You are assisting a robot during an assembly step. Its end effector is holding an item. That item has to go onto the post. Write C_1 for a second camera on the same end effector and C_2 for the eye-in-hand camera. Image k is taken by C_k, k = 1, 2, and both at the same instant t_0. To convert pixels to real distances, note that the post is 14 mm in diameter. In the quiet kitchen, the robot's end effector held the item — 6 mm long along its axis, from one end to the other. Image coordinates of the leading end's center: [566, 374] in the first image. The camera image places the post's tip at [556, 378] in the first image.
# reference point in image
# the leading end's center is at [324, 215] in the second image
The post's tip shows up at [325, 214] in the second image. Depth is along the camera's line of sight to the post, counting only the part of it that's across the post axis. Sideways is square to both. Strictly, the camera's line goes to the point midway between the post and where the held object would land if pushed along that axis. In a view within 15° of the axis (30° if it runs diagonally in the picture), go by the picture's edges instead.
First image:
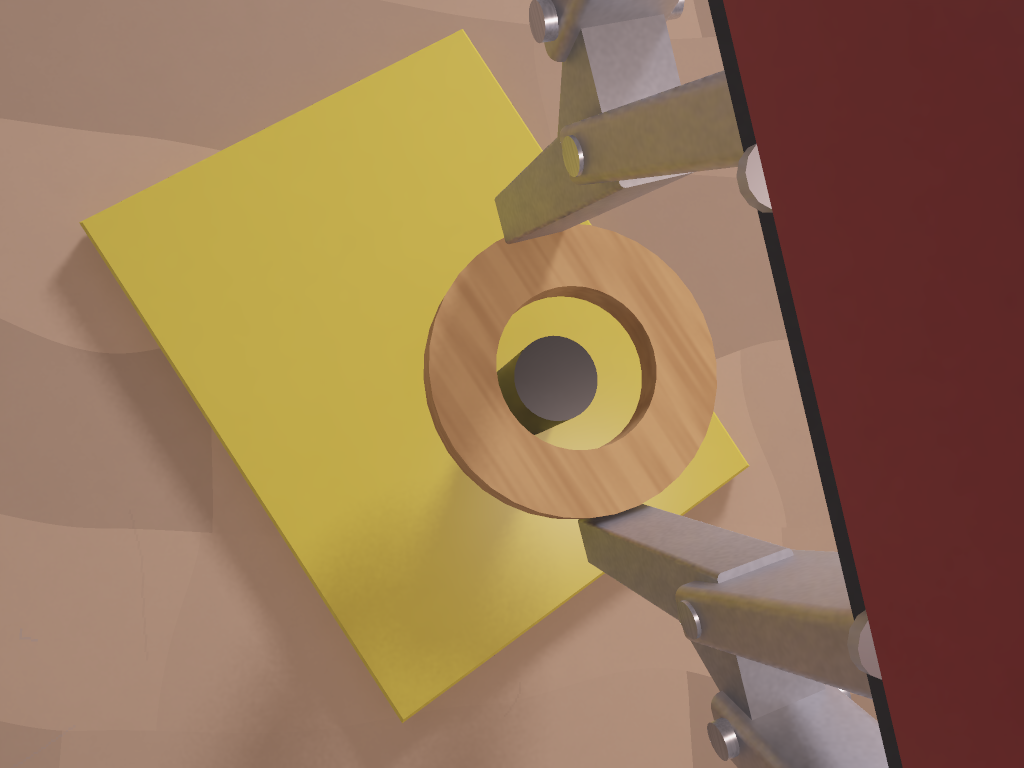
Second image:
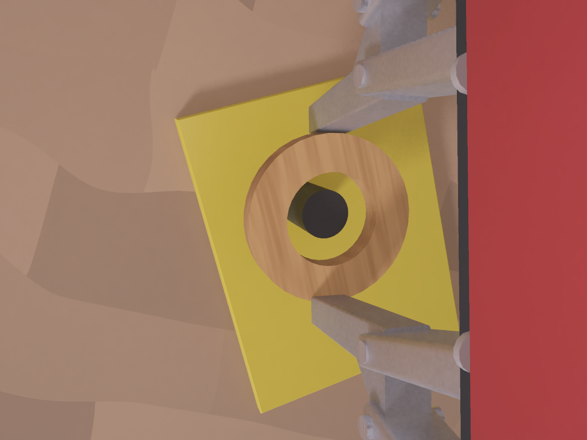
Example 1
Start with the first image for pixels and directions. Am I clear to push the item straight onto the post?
Yes. It's lined up and straight, so guide it straight on.
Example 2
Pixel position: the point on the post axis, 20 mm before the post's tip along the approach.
[594, 353]
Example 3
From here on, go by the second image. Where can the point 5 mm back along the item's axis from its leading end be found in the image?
[330, 218]
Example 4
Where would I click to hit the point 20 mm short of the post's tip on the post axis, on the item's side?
[354, 228]
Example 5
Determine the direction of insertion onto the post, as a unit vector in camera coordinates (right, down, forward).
[-0.30, -0.18, 0.93]
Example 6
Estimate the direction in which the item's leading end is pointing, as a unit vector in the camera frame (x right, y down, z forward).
[-0.31, -0.18, 0.93]
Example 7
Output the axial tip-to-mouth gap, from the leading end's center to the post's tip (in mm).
1.9 mm
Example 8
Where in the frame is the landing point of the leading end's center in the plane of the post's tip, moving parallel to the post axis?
[321, 214]
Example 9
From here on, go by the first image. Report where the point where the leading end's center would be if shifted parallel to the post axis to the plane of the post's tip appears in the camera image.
[562, 376]
